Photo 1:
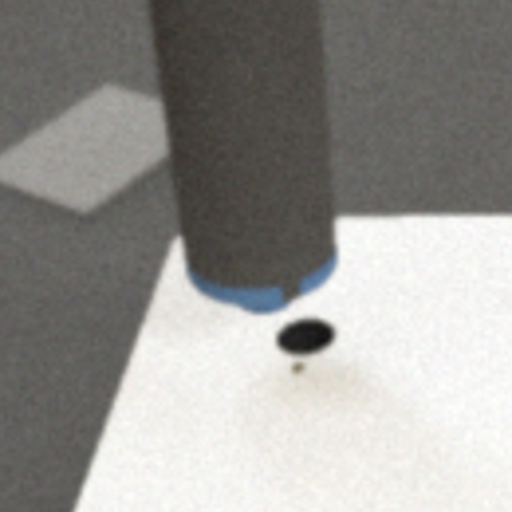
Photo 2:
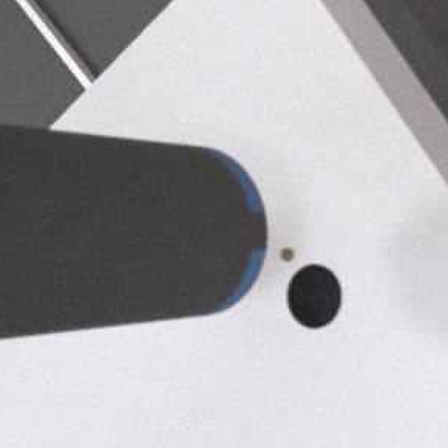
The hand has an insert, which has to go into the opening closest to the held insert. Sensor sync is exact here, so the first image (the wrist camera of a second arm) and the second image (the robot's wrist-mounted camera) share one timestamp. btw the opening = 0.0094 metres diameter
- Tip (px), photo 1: (266, 297)
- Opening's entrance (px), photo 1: (305, 336)
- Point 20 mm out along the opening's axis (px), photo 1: (287, 228)
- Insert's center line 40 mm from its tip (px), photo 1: (238, 40)
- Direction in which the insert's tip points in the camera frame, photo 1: [0.02, 0.81, 0.59]
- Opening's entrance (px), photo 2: (314, 296)
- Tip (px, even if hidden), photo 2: (229, 231)
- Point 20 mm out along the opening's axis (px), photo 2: (220, 295)
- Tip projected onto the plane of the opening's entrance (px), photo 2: (295, 237)
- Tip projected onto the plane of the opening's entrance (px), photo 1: (280, 374)
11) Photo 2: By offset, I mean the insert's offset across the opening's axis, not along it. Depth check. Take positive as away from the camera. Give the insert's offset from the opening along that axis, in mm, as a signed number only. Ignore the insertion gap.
+3.7
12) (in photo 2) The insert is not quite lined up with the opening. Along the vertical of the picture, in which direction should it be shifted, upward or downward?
Downward
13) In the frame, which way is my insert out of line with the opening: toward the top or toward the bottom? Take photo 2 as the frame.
top
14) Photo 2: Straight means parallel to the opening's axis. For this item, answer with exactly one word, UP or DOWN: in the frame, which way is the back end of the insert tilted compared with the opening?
DOWN
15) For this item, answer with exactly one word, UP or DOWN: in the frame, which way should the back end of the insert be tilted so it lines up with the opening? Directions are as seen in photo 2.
UP
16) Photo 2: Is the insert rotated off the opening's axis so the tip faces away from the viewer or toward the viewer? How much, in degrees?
Toward, 1°
